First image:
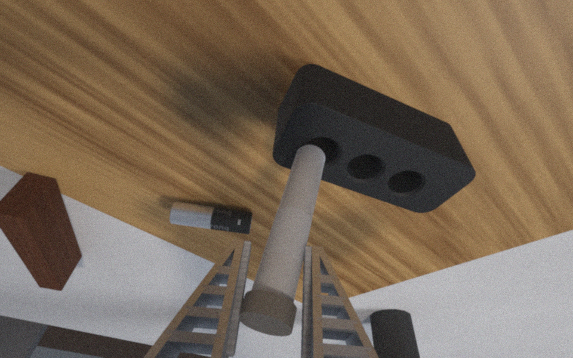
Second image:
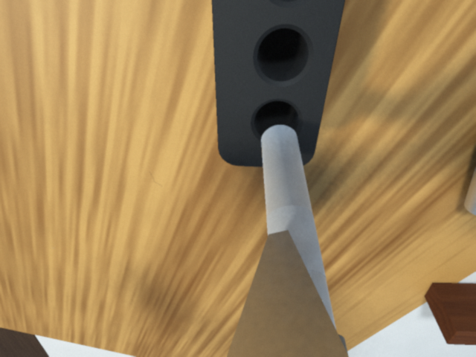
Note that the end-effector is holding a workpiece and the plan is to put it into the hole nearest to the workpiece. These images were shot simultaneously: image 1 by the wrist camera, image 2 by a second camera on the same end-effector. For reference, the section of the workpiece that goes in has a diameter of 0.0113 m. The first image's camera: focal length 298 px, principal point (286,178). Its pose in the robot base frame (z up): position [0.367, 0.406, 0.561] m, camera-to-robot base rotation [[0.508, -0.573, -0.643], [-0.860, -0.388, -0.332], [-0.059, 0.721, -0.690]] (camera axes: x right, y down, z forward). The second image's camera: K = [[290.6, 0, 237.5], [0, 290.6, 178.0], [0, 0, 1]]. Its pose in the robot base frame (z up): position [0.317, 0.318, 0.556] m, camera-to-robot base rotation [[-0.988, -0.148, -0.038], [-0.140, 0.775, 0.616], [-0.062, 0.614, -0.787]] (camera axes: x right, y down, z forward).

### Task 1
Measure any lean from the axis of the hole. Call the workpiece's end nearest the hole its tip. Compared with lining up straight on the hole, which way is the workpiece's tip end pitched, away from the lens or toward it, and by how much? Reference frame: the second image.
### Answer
Toward the lens, 10°
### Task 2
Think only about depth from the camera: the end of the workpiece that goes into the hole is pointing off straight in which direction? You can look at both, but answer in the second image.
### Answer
Toward the camera
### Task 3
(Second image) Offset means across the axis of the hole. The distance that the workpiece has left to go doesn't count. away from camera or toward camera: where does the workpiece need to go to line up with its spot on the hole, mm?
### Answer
toward camera, 4.0 mm
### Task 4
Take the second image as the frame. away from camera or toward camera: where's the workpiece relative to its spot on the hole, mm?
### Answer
away from camera, 4.0 mm
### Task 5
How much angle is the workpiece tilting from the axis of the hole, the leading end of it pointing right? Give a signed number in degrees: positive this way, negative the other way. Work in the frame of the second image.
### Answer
-1
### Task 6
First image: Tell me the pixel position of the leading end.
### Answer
(311,155)
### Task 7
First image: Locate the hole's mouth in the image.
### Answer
(321,153)
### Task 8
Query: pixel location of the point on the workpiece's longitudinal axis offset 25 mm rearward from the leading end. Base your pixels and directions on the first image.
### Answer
(297,203)
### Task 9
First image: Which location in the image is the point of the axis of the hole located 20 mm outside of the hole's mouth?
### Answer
(322,191)
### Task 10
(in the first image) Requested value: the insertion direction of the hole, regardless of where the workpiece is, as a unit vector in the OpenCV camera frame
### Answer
[0.06, -0.72, 0.69]
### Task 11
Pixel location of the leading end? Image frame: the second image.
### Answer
(278,137)
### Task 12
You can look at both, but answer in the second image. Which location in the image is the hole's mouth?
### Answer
(276,123)
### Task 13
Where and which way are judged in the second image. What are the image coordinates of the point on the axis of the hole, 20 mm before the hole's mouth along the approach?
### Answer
(279,158)
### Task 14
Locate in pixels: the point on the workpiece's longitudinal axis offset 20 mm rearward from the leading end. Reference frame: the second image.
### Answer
(285,184)
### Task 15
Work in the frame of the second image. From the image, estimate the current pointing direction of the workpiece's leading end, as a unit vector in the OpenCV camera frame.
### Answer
[0.01, -0.74, 0.68]
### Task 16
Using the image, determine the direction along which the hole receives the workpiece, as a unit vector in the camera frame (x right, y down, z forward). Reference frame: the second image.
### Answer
[0.06, -0.61, 0.79]
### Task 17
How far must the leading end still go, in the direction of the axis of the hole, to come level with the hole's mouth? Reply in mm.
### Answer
2.2 mm
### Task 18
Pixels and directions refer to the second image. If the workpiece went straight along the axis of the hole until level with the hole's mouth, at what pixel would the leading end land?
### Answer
(278,134)
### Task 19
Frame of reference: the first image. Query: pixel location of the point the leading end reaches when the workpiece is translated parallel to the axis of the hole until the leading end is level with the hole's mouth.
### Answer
(311,151)
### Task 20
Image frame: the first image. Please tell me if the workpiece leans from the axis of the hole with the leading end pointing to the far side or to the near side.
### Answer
Far side
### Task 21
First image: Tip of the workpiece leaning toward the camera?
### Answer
No
